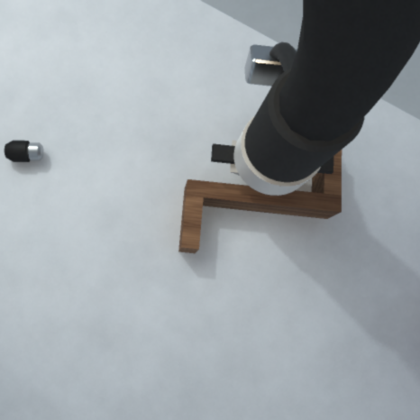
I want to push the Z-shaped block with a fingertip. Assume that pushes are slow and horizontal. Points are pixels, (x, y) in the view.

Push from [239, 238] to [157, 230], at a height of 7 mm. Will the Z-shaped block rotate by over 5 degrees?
Yes.
